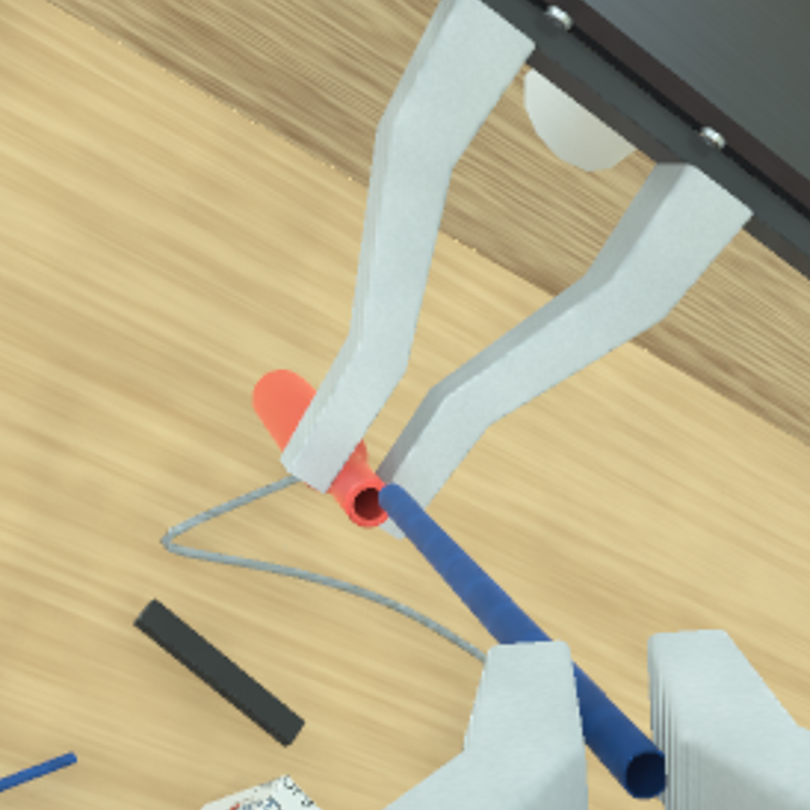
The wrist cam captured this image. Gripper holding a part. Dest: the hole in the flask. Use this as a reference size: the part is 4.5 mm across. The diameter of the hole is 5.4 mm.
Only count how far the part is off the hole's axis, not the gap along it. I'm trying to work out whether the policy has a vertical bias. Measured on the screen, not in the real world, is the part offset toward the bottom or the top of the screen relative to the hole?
Top
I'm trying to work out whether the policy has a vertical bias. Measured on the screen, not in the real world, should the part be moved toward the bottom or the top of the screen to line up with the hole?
Bottom
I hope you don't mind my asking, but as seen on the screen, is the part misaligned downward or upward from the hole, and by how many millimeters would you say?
Upward, 3.3 mm
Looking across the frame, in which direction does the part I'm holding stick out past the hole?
To the right.
